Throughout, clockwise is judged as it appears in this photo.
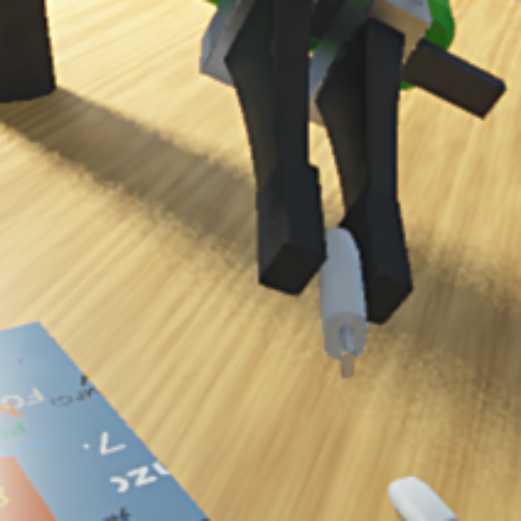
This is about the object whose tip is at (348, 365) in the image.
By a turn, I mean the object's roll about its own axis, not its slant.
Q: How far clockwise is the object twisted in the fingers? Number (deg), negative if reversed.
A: -28
